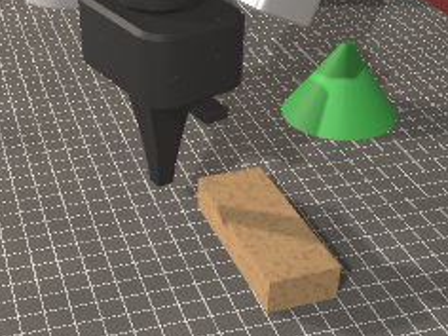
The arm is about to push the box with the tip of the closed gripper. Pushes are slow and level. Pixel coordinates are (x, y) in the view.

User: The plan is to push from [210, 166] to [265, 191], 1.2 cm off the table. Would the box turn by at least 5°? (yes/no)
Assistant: yes
